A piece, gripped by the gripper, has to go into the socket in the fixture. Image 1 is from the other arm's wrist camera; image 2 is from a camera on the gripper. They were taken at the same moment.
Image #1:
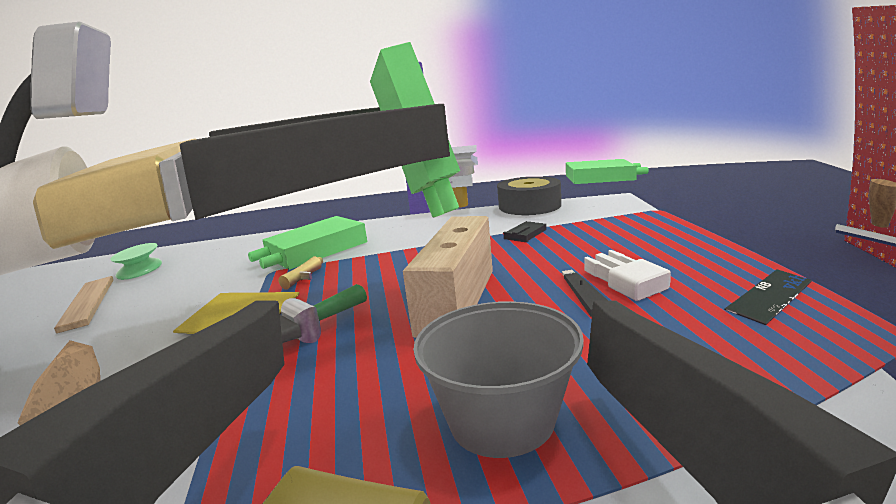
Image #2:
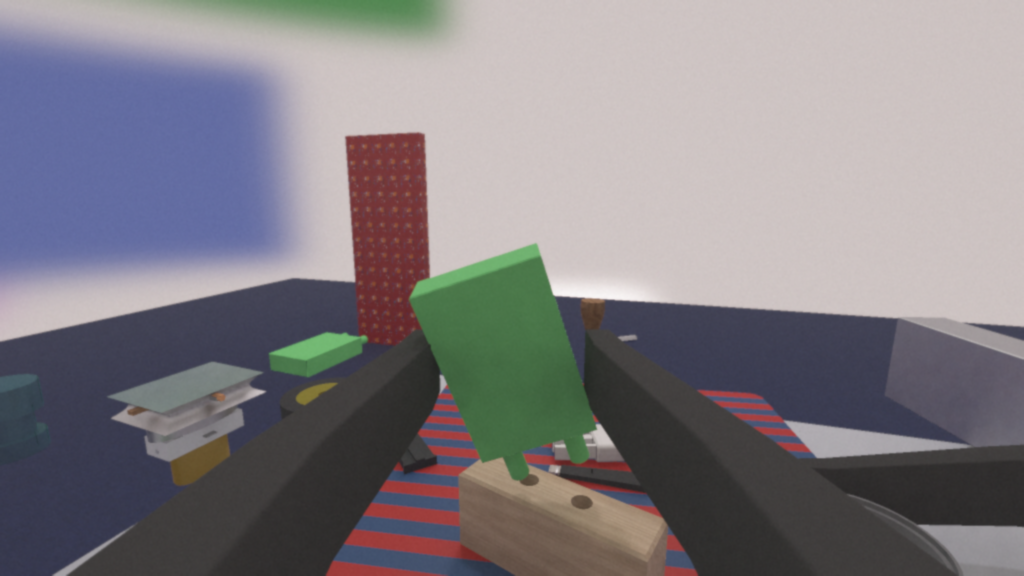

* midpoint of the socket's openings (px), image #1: [454, 237]
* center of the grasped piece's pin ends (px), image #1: [445, 213]
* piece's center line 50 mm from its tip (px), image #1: [409, 118]
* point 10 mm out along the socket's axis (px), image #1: [452, 217]
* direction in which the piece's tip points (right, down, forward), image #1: [0.35, 0.93, 0.07]
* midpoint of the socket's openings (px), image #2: [554, 490]
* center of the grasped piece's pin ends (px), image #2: [550, 465]
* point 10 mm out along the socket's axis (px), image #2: [554, 466]
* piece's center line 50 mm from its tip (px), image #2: [507, 353]
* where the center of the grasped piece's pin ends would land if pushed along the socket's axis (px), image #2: [549, 494]
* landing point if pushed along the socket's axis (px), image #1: [448, 237]
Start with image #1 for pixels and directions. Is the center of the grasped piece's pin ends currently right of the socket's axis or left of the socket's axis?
left
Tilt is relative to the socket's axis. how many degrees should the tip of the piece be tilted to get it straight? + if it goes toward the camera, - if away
-15°
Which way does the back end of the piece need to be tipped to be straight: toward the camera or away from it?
The back end needs to be tipped toward the camera.
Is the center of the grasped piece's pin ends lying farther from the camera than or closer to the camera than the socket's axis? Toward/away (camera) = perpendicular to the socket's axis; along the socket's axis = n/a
farther
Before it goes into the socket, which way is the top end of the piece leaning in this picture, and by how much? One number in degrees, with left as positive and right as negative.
14°
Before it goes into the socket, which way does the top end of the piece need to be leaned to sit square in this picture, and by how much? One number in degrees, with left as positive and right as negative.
-14°
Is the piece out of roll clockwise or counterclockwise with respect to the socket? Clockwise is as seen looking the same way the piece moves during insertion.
counterclockwise
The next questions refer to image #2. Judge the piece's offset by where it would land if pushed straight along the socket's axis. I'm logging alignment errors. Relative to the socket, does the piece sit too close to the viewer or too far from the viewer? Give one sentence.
It sits too close to the viewer.
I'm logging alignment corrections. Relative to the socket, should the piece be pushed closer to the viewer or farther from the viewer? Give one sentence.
It should be pushed farther from the viewer.
